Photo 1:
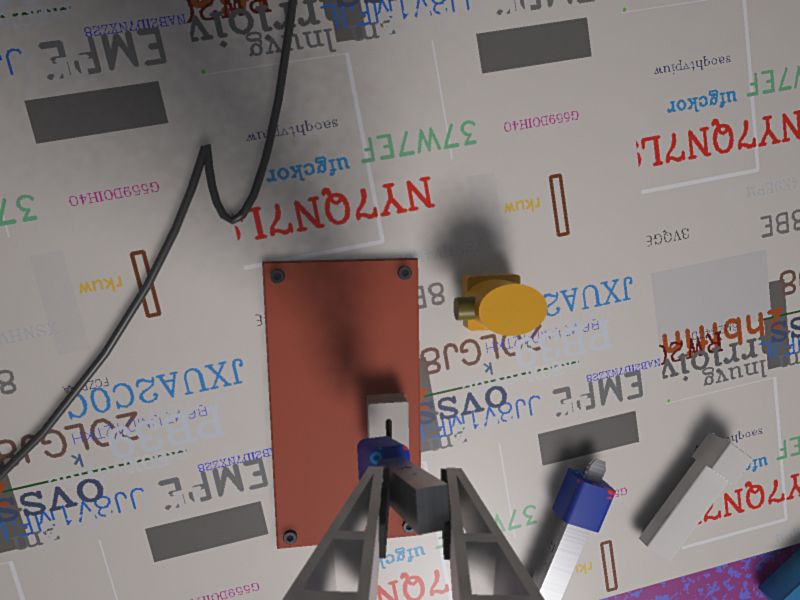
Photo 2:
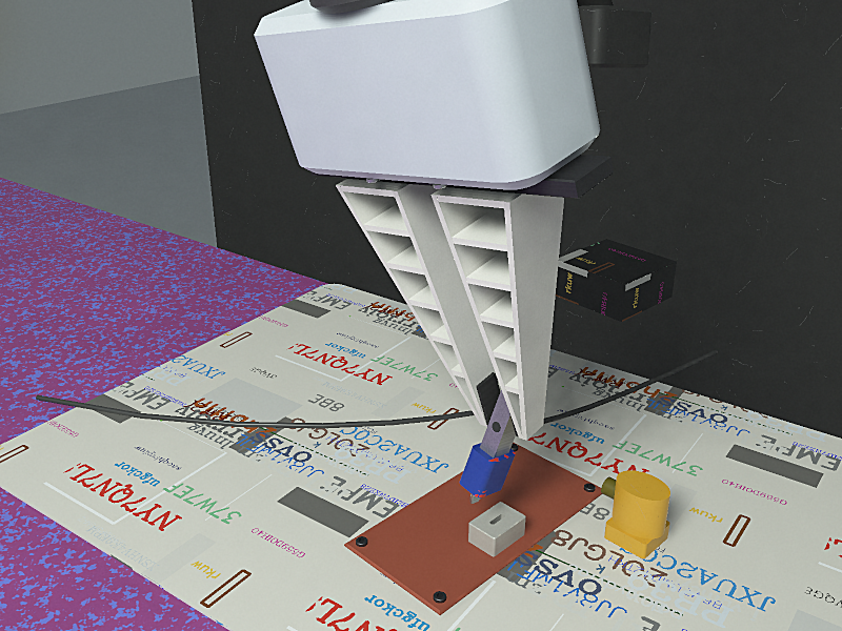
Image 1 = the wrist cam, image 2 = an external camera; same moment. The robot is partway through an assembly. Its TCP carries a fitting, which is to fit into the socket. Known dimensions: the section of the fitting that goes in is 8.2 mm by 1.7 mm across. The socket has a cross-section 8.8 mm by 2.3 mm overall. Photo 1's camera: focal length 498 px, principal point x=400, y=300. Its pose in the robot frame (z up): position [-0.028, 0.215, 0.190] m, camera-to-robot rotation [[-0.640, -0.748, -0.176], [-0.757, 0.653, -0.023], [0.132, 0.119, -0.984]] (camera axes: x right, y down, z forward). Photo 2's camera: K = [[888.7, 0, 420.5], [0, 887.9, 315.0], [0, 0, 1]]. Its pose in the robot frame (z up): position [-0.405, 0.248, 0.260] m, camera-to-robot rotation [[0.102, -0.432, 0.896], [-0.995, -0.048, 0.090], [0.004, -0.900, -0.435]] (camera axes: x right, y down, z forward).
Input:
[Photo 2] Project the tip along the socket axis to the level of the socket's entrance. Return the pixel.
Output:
x=473, y=518
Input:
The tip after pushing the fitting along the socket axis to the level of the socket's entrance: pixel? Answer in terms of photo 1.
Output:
x=368, y=449
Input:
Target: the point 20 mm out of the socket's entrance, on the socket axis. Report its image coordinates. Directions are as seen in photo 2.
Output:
x=499, y=481
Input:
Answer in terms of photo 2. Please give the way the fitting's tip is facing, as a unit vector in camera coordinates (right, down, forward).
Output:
[-0.28, 0.88, 0.38]
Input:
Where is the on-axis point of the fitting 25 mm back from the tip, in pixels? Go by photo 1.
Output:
x=389, y=474
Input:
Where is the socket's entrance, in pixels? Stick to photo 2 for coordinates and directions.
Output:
x=497, y=519
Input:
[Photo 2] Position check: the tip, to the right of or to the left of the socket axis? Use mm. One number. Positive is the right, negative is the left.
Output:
-10.4
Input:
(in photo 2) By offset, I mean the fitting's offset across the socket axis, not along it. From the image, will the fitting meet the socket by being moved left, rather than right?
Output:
No
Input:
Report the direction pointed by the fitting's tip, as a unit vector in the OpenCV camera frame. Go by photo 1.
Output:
[-0.29, 0.12, 0.95]
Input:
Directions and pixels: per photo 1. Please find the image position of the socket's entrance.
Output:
x=388, y=430
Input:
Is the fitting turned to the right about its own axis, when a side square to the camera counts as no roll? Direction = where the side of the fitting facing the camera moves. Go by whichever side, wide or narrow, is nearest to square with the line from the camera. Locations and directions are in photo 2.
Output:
no
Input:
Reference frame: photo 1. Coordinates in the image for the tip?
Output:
x=370, y=459
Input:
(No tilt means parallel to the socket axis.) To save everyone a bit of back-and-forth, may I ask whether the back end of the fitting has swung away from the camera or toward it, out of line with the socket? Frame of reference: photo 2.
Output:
Away
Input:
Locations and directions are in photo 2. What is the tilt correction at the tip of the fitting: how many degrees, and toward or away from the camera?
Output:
4° away from the camera
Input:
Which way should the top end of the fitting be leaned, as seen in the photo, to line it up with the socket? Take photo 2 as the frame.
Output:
Left
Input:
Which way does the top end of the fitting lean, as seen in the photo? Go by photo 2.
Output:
Right
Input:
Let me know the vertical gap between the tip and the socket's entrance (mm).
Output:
8.6
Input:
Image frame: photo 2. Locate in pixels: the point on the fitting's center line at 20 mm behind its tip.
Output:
x=488, y=464
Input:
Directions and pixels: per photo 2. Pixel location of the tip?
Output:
x=474, y=502
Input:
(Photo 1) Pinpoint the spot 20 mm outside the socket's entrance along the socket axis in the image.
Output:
x=395, y=452
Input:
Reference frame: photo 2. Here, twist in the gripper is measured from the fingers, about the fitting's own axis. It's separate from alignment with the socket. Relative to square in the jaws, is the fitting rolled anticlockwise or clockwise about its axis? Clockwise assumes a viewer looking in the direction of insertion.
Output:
anticlockwise
